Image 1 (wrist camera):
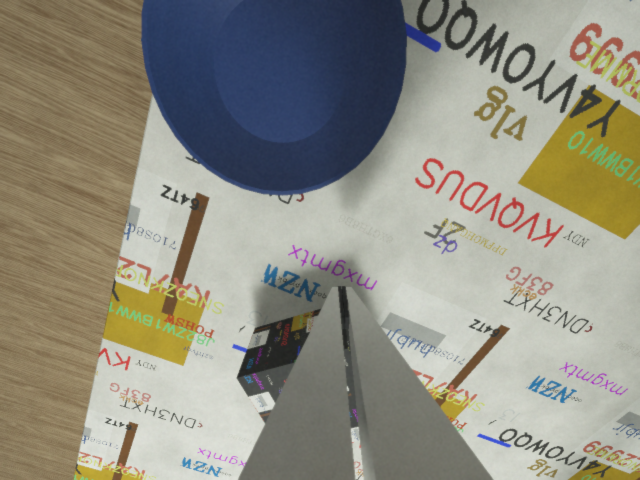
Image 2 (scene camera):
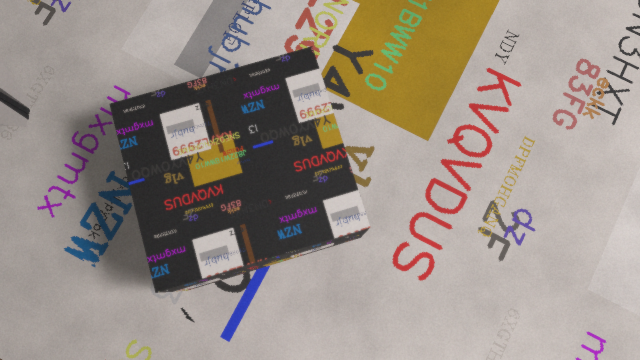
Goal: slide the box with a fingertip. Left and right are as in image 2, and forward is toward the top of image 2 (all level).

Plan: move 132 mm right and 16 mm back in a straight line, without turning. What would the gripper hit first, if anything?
The box
